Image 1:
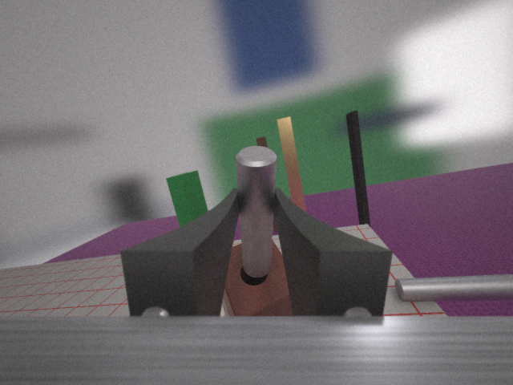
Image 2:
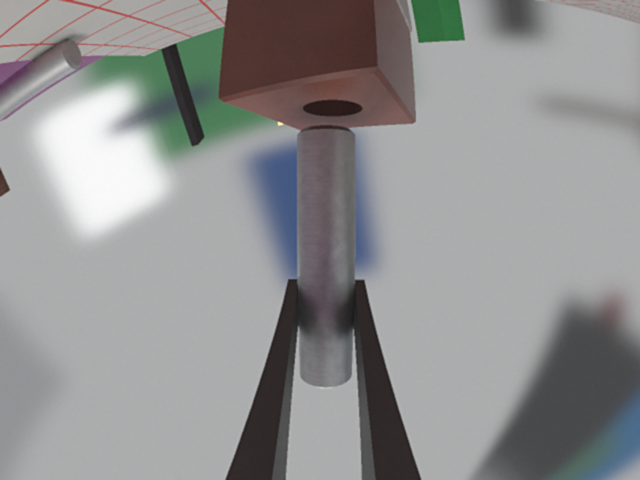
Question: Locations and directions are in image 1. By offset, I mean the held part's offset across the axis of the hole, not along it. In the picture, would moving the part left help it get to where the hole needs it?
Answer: Yes

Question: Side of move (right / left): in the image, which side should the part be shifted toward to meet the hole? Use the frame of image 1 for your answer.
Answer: Left
